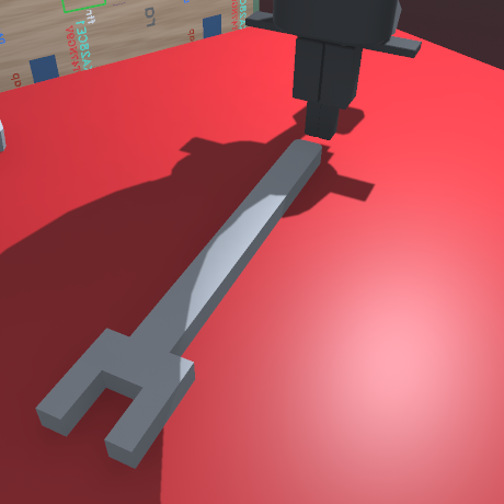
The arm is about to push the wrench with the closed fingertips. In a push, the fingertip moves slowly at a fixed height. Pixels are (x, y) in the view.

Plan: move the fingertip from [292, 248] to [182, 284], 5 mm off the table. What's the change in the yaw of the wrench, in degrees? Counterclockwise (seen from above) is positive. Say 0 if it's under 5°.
0
